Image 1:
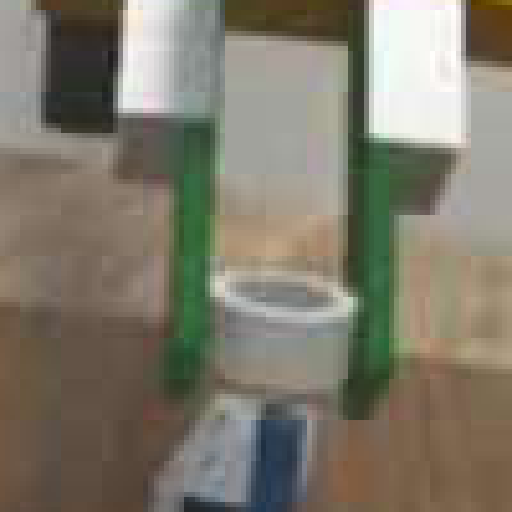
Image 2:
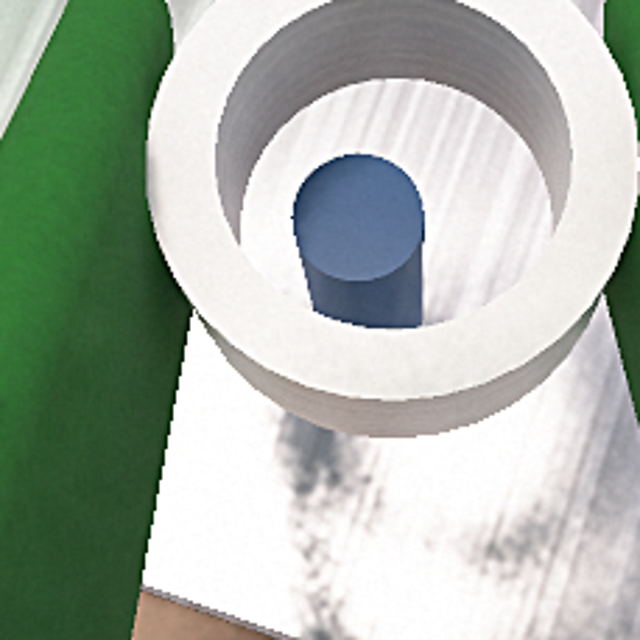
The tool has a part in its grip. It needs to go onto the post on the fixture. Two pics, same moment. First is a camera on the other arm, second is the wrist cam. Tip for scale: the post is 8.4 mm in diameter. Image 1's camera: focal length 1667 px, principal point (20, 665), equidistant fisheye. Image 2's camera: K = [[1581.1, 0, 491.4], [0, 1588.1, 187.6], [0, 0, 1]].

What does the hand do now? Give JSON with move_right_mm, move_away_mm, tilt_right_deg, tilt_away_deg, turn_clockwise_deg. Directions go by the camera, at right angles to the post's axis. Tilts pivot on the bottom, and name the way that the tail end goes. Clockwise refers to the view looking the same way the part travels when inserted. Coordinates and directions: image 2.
{"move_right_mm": -2.3, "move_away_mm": 3.2, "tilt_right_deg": 0, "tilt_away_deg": 0, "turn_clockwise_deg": 0}
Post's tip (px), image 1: (282, 420)
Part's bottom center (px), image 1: (273, 364)
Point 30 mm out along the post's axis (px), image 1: (306, 247)
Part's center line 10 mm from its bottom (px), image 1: (280, 307)
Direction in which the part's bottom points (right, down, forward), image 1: [-0.07, 0.86, 0.51]
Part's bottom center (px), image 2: (397, 224)
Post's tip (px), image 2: (358, 216)
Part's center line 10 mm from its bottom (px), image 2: (395, 168)
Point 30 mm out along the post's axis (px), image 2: (334, 21)
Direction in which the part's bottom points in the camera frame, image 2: [-0.05, 0.30, 0.95]
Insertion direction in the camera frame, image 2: [-0.05, 0.31, 0.95]
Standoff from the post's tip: 8.5 mm
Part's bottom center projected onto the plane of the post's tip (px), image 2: (398, 263)
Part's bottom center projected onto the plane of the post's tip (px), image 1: (266, 411)
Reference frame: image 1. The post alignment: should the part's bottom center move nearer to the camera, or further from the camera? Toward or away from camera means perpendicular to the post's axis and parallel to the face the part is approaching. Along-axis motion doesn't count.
Nearer
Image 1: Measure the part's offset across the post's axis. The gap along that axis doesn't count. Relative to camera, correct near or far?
Near
